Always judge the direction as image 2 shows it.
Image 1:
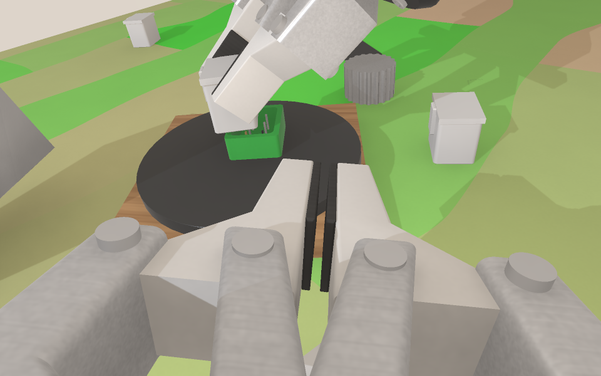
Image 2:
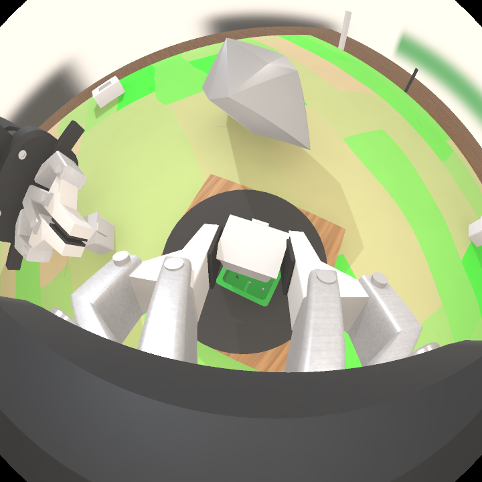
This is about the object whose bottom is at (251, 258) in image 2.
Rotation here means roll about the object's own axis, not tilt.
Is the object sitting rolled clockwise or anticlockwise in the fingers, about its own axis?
Clockwise

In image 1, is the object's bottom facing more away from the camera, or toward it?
Away

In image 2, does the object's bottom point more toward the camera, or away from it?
Away
